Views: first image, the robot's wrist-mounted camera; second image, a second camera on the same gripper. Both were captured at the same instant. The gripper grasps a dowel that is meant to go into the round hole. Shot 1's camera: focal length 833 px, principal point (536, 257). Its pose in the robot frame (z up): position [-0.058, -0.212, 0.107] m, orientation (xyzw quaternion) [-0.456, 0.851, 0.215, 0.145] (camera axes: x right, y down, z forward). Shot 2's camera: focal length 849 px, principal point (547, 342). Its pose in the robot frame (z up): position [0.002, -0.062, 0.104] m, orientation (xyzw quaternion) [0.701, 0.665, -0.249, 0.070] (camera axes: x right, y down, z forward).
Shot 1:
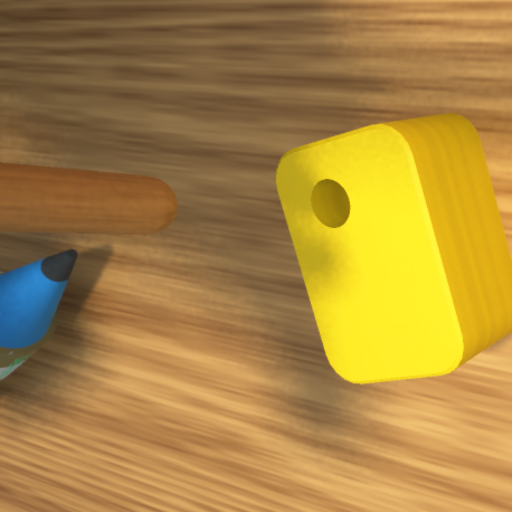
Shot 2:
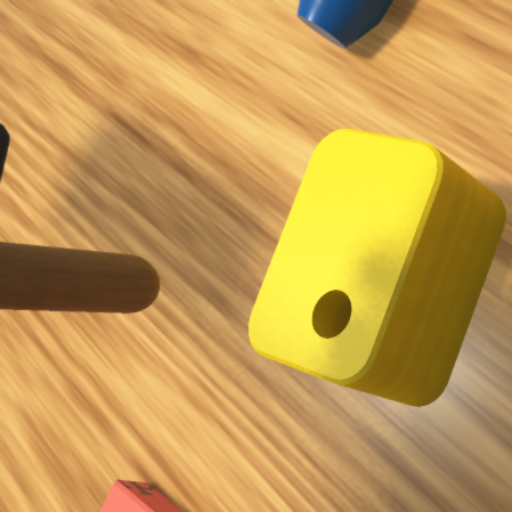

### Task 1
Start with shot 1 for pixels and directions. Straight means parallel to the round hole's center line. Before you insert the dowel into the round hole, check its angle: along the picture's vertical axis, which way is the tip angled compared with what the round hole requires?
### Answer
Down
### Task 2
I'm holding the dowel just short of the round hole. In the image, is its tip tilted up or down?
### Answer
Down
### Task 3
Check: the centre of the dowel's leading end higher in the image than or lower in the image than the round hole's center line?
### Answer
Higher
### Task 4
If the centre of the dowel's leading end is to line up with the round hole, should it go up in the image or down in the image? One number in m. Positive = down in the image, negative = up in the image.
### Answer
0.0042
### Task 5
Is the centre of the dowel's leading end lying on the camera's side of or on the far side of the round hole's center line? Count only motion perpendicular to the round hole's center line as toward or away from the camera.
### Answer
Camera's side
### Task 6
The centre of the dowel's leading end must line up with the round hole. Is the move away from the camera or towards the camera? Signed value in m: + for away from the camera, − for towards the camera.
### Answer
0.0010
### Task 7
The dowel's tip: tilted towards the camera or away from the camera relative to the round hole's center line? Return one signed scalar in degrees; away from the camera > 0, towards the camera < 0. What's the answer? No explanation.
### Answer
-1
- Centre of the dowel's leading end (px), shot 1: (170, 206)
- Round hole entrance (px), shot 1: (330, 203)
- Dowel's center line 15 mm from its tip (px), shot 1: (31, 198)
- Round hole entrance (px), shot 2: (331, 313)
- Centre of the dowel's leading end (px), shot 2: (153, 285)
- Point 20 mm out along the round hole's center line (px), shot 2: (217, 268)
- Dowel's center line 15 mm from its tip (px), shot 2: (10, 276)
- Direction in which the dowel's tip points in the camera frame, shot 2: [0.50, 0.00, 0.87]
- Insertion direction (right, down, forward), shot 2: [0.44, 0.23, 0.87]
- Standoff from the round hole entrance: 0.0261 m
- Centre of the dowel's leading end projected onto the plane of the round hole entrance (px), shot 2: (315, 341)
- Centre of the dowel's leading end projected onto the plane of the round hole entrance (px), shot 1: (327, 172)
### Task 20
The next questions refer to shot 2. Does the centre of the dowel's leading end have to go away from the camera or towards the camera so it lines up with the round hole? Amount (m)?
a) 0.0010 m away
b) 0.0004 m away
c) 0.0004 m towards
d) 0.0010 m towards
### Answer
d
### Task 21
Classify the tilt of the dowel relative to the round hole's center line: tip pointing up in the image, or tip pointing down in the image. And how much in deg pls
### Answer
Up, 14°
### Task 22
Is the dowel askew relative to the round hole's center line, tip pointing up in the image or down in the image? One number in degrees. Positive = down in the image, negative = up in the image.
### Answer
-14
